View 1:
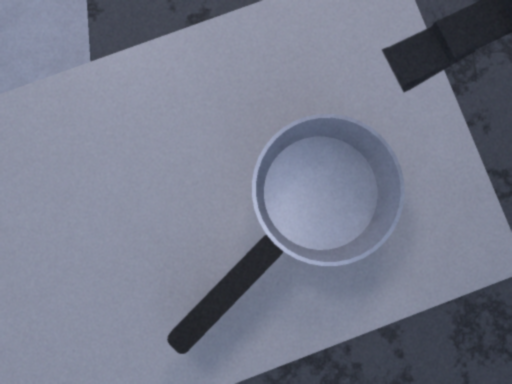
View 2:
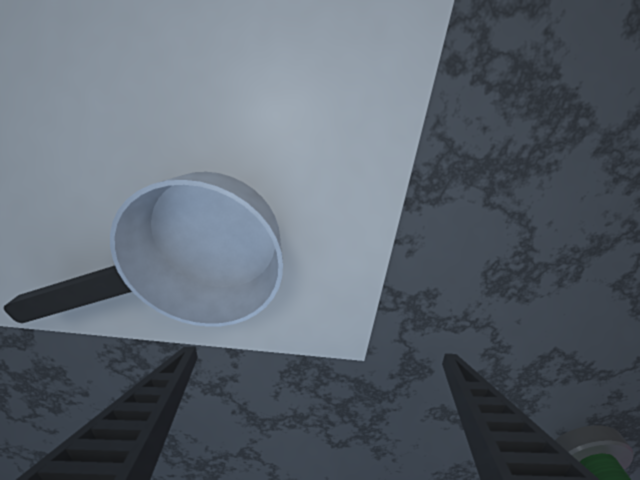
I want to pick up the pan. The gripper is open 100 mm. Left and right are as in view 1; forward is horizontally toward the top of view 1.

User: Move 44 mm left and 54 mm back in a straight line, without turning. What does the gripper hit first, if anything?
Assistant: Nothing
